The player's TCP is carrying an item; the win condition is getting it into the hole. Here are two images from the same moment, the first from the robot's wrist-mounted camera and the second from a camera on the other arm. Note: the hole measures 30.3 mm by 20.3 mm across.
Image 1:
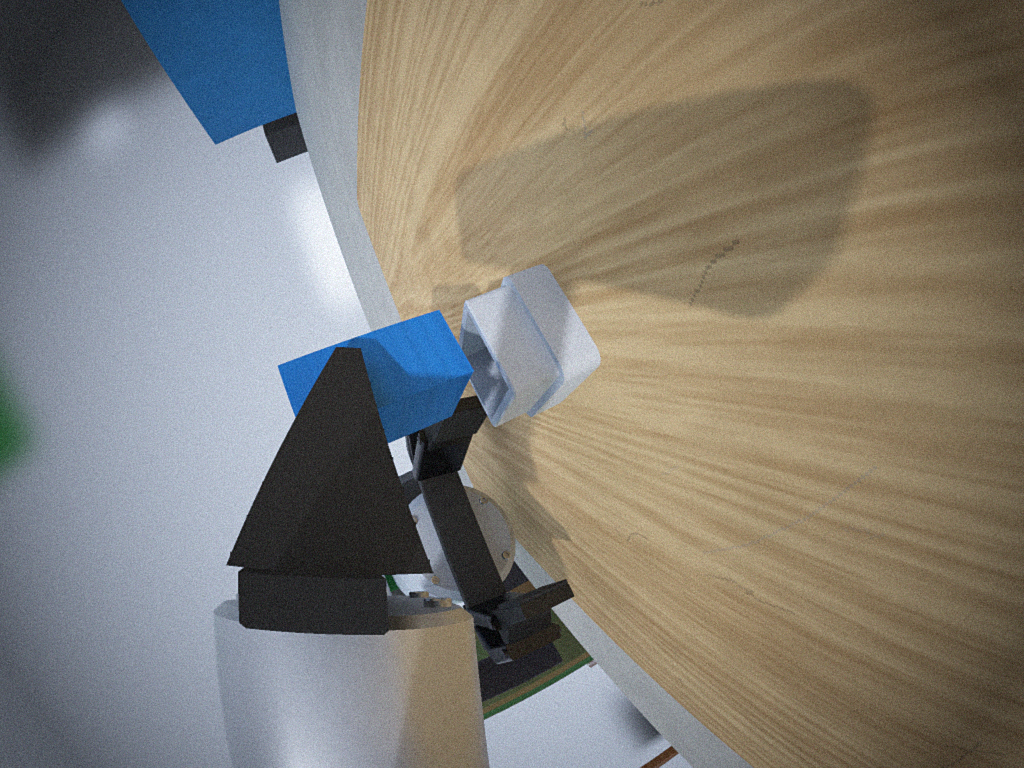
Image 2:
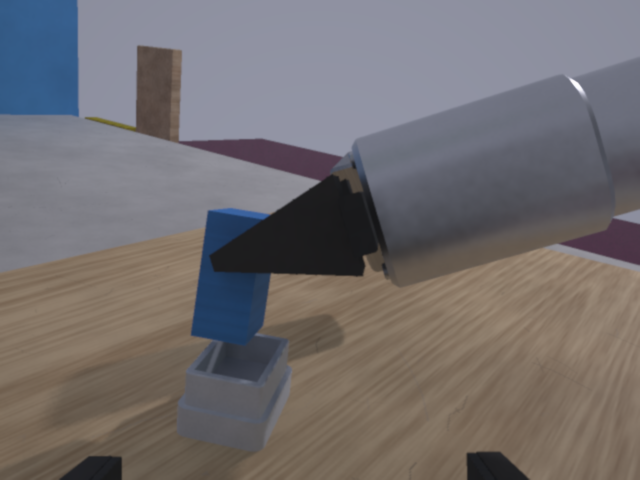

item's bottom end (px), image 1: (445, 367)
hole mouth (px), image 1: (480, 371)
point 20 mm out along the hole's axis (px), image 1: (408, 403)
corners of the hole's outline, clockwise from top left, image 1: (467, 311), (508, 388), (491, 419), (460, 359)
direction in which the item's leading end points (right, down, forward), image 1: [0.81, -0.35, 0.47]
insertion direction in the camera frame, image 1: [0.87, -0.40, 0.29]
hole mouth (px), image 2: (241, 354)
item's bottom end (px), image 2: (229, 330)
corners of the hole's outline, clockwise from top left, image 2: (227, 330), (282, 340), (257, 382), (194, 369)
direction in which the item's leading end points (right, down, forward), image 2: [-0.15, 0.98, 0.10]
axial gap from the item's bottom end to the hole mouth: 8 mm
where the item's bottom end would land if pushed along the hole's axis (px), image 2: (227, 351)
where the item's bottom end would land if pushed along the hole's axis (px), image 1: (472, 355)

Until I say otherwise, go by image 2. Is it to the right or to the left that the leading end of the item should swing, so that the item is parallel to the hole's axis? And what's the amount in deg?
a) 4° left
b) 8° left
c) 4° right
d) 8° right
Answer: c

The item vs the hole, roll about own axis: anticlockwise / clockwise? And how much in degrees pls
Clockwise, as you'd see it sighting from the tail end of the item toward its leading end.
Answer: anticlockwise, 4°

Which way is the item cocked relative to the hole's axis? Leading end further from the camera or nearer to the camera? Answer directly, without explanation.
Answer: nearer

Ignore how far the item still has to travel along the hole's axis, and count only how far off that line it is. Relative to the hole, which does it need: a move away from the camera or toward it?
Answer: toward

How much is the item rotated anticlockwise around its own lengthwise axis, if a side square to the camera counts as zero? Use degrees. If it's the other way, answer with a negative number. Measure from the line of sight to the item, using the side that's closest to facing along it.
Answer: -13

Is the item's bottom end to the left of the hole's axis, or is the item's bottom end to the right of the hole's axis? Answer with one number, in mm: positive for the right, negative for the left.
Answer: -4

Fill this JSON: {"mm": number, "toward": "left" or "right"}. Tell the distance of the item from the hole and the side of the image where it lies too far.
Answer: {"mm": 4, "toward": "left"}
